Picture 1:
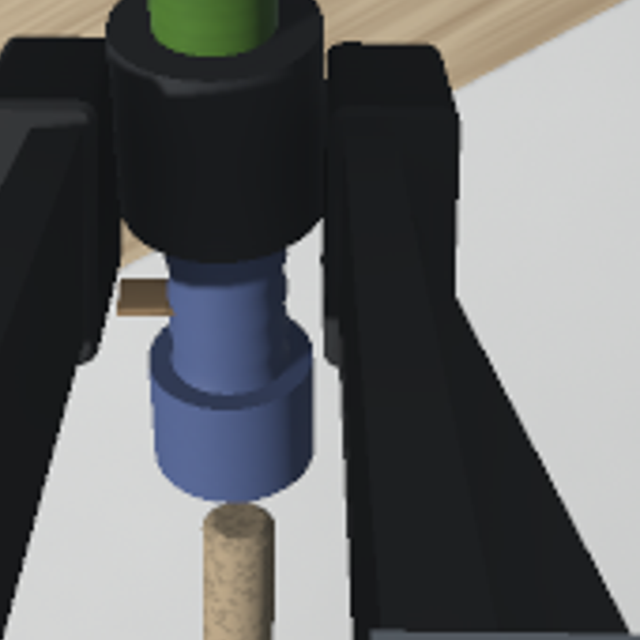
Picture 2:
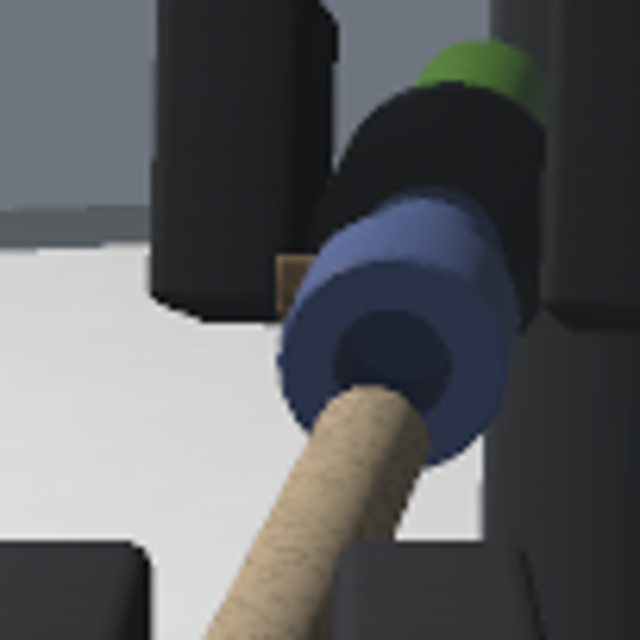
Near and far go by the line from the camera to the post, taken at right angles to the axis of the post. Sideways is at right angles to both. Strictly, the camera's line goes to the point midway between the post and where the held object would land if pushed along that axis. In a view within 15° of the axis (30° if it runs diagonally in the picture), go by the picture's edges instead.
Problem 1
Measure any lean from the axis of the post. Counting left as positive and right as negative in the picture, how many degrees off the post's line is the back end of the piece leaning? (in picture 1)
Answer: 2.1°

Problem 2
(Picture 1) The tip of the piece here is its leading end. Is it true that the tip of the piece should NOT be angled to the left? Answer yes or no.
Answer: no

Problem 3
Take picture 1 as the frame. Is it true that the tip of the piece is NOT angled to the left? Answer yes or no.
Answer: yes

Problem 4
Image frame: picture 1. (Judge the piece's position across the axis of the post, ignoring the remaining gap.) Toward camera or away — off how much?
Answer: 1.1 mm toward the camera.
